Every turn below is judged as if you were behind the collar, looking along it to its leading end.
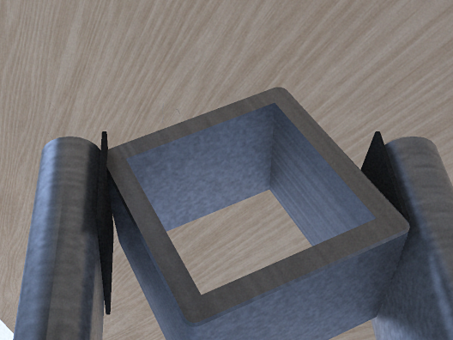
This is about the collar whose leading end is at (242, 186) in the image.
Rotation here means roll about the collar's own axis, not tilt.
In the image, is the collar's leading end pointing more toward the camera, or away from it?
Toward

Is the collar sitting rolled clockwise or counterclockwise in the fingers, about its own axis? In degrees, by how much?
Clockwise, 22.9 degrees
